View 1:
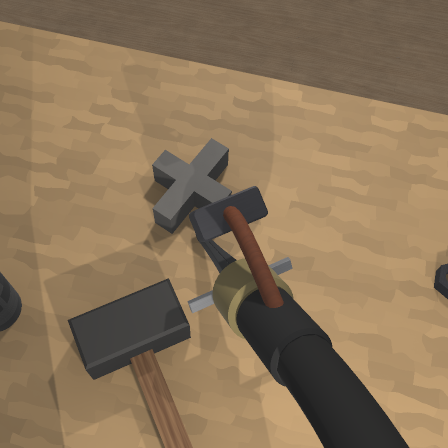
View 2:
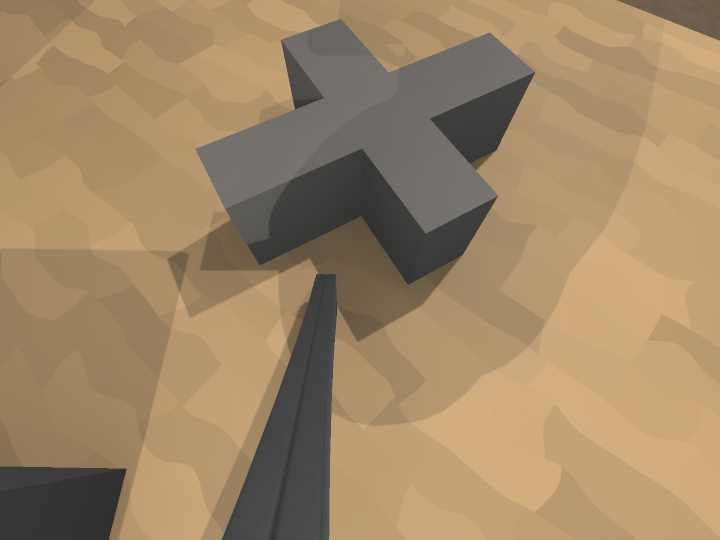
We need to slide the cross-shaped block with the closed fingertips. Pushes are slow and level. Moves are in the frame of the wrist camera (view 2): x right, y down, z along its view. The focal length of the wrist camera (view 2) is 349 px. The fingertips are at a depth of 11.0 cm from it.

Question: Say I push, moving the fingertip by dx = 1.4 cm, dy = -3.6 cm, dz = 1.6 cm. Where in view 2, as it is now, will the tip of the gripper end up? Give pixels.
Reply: (369, 187)

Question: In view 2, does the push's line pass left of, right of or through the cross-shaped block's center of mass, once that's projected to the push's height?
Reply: Through it

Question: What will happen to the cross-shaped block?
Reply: It slides along with almost no turn.
